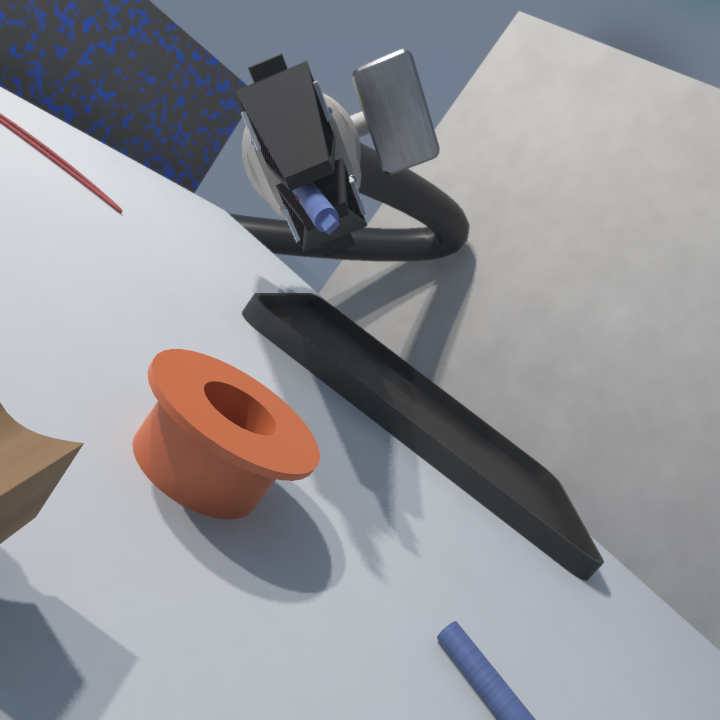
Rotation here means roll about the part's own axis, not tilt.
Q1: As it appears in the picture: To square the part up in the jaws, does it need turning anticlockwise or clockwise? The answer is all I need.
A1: clockwise
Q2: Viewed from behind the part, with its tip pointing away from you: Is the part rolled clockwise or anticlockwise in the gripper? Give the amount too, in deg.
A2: 23° clockwise
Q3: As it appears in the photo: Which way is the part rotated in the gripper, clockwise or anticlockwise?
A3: anticlockwise
